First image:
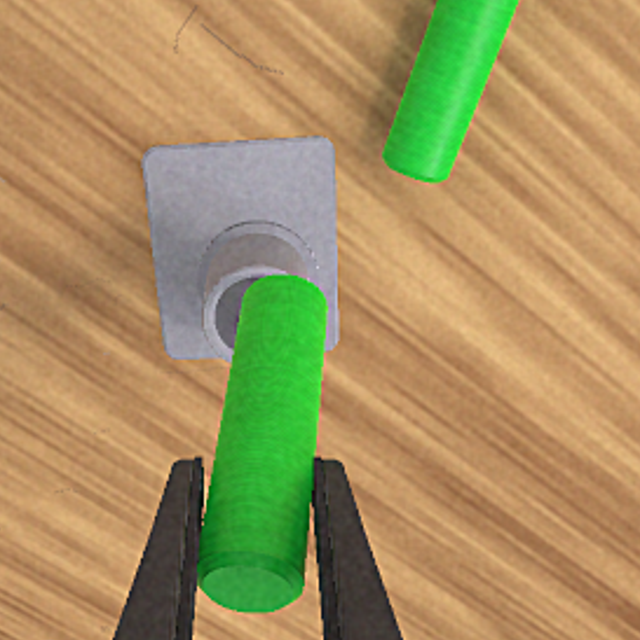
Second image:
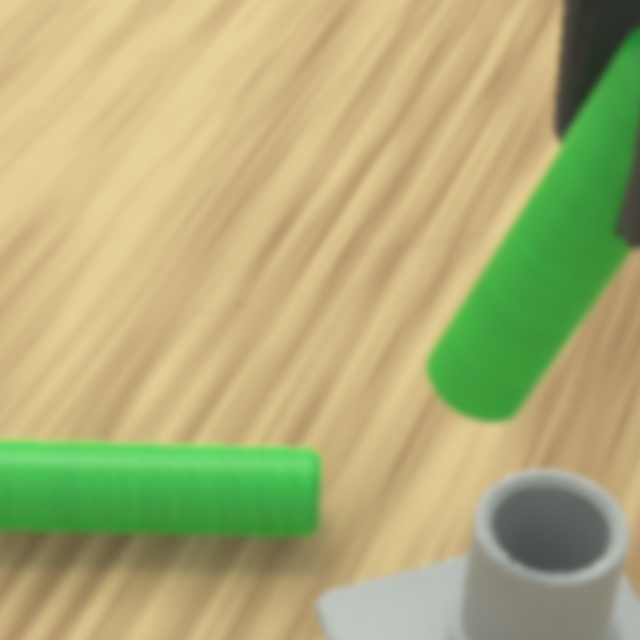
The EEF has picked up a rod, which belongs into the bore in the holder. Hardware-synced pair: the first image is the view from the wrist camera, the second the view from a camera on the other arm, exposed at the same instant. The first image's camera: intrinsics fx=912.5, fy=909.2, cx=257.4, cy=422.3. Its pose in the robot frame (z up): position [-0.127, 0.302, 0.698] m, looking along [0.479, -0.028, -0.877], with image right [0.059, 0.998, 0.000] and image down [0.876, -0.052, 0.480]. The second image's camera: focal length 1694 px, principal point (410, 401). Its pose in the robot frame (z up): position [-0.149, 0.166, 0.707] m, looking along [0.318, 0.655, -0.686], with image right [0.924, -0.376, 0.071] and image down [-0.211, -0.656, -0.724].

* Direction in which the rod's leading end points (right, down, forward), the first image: [0.11, -0.75, 0.65]
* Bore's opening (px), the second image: (552, 523)
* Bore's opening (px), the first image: (257, 320)
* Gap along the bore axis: 24 mm
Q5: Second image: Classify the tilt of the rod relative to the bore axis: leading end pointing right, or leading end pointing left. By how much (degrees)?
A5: 21° left
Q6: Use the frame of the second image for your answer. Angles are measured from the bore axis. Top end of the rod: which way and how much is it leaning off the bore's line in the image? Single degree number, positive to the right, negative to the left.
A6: 21°
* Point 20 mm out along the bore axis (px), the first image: (257, 364)
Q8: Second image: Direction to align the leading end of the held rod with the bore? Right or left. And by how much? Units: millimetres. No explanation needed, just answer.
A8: 13 mm right
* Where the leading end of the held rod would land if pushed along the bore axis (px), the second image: (452, 518)
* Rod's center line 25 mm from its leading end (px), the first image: (270, 419)
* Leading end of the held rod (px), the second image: (469, 389)
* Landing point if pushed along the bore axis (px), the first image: (282, 254)
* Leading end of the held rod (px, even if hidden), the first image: (285, 302)
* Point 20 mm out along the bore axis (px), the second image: (572, 418)
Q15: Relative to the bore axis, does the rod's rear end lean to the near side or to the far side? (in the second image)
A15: Far side
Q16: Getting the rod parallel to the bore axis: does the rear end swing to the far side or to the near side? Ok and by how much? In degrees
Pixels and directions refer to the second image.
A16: 4° to the near side
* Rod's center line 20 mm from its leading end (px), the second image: (544, 277)
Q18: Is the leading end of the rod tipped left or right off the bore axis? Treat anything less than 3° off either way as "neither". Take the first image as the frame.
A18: Right
